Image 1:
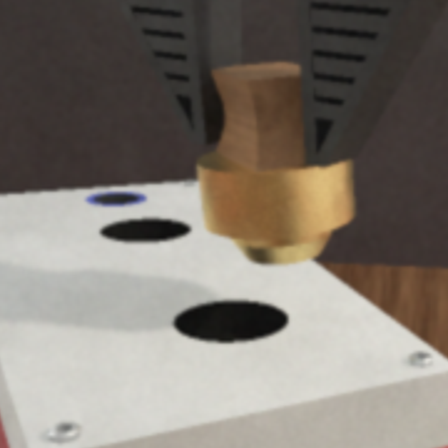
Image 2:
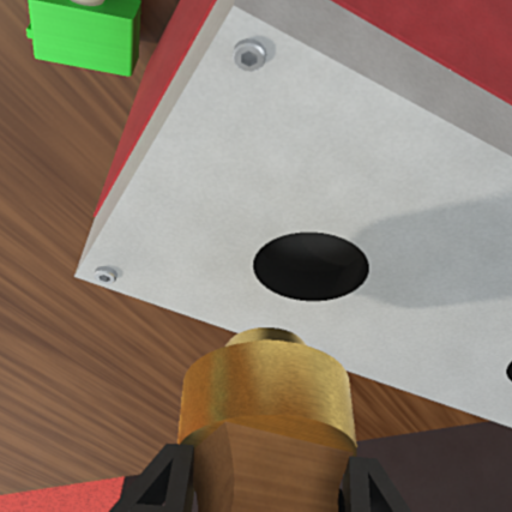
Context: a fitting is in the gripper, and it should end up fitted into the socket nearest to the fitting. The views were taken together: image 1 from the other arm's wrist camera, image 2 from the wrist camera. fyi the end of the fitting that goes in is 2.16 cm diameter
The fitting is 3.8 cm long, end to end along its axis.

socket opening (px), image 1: (232, 320)
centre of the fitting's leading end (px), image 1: (283, 253)
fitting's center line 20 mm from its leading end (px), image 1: (275, 160)
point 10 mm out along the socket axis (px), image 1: (231, 276)
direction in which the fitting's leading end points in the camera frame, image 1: [0.03, 0.95, 0.30]
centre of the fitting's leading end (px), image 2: (266, 349)
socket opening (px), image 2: (310, 269)
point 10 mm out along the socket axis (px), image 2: (309, 310)
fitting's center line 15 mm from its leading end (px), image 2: (266, 422)
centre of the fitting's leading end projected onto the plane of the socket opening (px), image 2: (270, 286)
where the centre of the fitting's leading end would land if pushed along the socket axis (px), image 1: (283, 319)
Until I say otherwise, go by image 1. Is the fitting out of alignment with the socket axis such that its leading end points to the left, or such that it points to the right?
right
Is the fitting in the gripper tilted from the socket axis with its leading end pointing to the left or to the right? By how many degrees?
5° right
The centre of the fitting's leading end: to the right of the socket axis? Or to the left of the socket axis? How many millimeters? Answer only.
10.8 mm right
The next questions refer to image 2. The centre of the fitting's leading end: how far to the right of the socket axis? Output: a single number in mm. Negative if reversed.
-8.2
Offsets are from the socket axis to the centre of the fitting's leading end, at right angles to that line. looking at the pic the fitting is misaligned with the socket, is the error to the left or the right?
to the left
